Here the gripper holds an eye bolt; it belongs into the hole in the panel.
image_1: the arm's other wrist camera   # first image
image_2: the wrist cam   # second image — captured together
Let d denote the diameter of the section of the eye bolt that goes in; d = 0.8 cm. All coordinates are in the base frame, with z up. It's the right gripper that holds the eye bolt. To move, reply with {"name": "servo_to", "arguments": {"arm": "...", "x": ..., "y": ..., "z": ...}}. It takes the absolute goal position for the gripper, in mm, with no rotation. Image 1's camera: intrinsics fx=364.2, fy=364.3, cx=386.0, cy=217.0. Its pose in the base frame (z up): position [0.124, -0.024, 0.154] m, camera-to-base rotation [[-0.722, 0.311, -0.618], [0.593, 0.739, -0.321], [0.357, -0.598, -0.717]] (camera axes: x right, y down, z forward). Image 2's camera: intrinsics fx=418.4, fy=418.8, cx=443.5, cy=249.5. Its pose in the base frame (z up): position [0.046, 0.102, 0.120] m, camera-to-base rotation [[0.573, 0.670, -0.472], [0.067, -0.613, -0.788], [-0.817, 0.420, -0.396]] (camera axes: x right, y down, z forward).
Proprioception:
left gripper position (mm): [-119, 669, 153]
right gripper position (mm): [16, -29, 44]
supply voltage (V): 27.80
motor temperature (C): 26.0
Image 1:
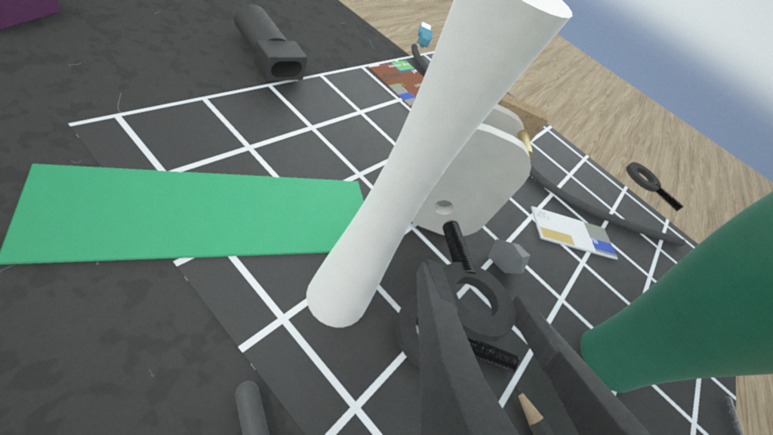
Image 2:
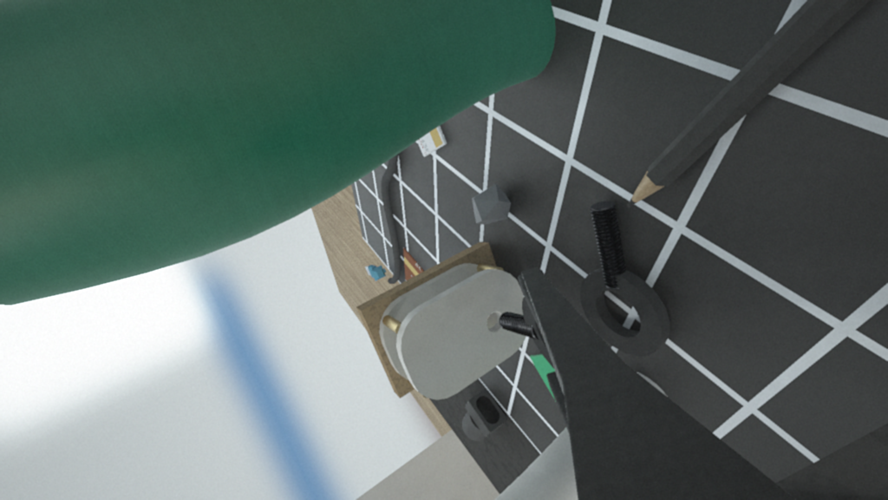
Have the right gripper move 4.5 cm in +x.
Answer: {"name": "servo_to", "arguments": {"arm": "right", "x": 61, "y": -29, "z": 44}}
